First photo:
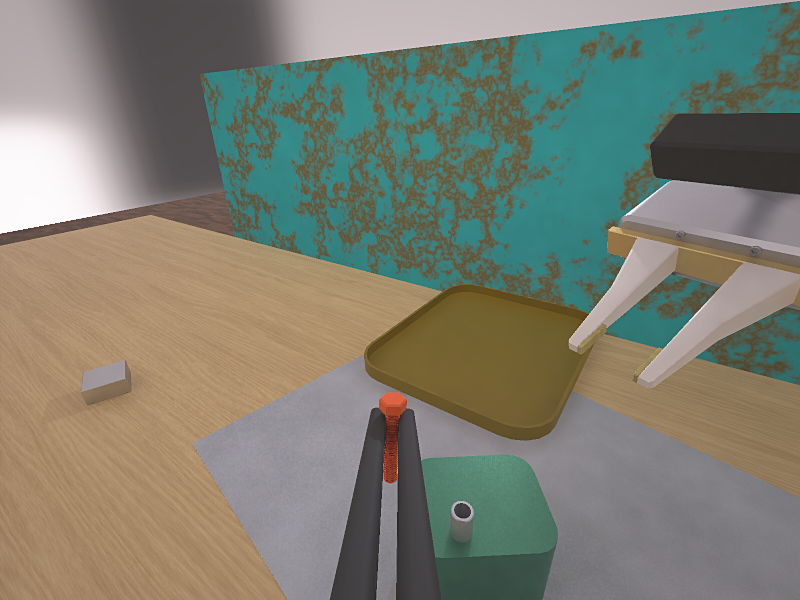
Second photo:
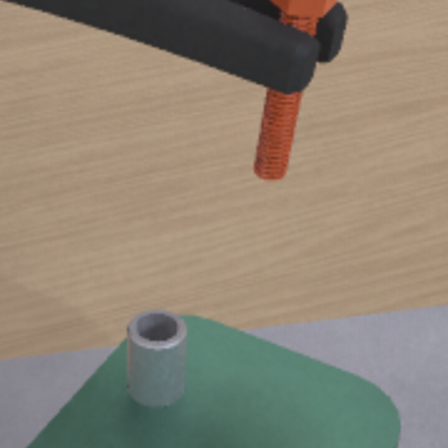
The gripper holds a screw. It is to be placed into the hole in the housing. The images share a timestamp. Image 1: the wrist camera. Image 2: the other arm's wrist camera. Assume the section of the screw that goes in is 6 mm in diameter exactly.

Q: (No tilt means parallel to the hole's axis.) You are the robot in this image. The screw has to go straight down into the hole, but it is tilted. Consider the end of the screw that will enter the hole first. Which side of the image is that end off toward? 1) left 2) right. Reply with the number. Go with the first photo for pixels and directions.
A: 1
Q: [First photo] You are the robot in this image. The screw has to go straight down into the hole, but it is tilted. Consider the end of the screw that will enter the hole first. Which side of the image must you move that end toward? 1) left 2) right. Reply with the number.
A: 2
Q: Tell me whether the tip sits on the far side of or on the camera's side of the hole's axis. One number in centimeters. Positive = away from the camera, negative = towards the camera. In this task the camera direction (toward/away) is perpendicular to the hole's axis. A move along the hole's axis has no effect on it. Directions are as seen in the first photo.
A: 0.17
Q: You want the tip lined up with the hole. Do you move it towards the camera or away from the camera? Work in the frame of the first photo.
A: towards
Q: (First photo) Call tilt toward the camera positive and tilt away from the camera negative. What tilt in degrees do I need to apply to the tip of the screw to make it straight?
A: -7°
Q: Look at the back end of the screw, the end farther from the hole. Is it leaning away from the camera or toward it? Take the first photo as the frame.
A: Away
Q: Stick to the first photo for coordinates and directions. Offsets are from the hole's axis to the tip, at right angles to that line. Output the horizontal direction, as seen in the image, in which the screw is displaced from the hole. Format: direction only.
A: left
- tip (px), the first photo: (390, 478)
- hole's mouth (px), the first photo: (462, 510)
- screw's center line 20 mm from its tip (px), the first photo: (391, 439)
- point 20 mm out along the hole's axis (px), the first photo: (464, 478)
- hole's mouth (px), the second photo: (157, 327)
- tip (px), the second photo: (269, 171)
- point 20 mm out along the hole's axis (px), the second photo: (158, 231)
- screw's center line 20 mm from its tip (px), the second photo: (287, 77)
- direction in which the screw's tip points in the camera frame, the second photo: [-0.06, 0.73, 0.68]
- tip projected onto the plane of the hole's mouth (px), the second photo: (263, 242)
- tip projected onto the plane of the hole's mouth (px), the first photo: (391, 503)
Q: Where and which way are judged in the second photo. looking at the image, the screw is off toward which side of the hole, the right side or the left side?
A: the right side
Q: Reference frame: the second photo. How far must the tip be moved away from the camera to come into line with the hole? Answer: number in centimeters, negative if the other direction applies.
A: -2.50
